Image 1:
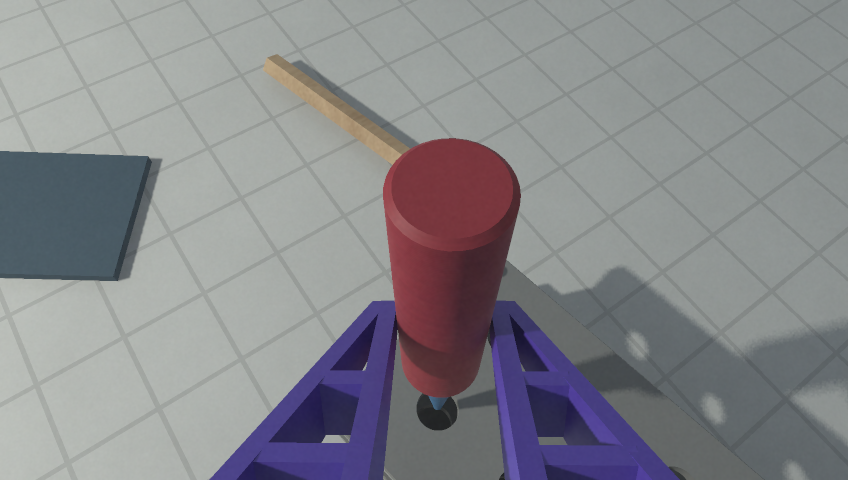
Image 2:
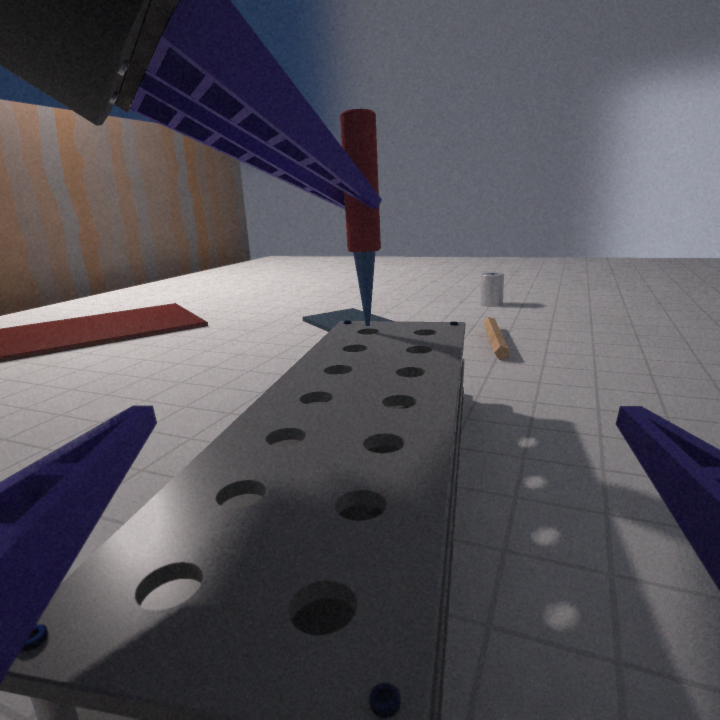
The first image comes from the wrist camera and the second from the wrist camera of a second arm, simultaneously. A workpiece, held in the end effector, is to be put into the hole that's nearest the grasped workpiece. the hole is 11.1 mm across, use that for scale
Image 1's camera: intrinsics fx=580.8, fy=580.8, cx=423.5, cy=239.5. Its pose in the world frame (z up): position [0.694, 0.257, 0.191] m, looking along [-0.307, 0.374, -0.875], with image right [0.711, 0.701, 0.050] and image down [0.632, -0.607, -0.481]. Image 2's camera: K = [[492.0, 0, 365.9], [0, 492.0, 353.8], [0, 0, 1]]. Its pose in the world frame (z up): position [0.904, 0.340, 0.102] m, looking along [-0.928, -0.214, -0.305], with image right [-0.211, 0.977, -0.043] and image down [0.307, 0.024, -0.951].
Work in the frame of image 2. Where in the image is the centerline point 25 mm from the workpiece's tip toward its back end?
(365, 273)
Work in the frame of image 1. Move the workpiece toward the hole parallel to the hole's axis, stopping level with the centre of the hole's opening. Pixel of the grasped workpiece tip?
(436, 408)
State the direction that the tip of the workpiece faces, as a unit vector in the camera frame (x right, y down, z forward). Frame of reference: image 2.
[0.05, 0.97, 0.25]
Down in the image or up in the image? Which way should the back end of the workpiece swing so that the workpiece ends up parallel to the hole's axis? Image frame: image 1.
Down
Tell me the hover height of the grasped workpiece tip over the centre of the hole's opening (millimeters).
2.9 mm
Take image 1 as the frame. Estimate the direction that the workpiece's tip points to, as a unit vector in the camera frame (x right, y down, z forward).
[0.00, 0.51, 0.86]
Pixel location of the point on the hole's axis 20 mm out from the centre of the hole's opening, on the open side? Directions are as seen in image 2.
(366, 290)
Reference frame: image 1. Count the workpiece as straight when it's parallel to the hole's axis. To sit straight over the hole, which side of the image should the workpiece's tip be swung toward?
Left
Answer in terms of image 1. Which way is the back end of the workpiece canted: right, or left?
It's canted left.
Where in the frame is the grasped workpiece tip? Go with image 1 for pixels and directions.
(437, 405)
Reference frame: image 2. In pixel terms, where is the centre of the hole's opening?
(368, 331)
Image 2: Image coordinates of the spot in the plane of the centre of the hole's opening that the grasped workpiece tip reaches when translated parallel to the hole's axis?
(368, 331)
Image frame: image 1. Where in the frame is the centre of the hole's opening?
(437, 408)
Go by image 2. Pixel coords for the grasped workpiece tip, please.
(367, 325)
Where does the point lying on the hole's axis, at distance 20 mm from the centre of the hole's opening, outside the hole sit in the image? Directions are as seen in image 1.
(443, 388)
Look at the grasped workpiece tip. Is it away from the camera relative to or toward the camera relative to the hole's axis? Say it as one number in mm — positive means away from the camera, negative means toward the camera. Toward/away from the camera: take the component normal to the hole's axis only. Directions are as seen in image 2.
0.2
